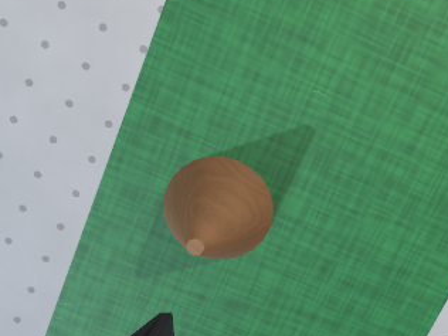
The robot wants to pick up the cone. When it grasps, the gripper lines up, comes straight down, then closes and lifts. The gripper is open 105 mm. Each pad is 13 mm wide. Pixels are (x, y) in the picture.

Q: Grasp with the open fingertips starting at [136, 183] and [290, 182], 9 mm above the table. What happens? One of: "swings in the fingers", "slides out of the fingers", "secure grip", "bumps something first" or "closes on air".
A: slides out of the fingers
